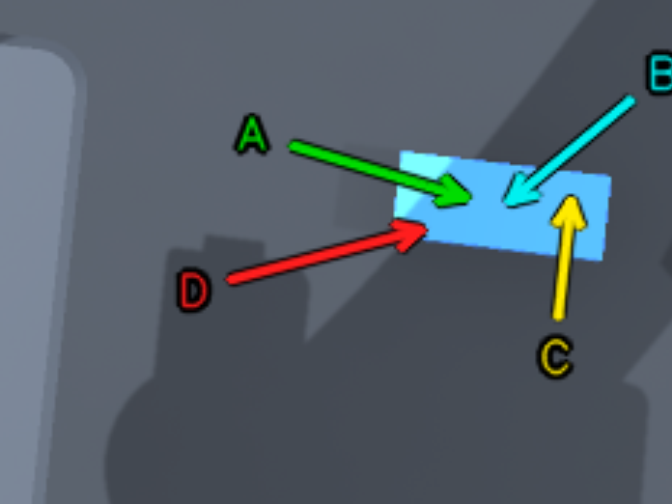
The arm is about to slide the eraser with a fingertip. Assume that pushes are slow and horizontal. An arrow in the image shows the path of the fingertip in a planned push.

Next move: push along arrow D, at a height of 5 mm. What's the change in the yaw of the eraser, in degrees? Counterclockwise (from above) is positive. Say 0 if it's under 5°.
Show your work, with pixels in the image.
The push goes from (231, 279) to (420, 230).
In the image, it goes mostly right.
The center of mass is at (500, 207).
The push's line passes through the center of mass.
Pushing right, through the center of mass, slides it with almost no turn.
Answer: 0
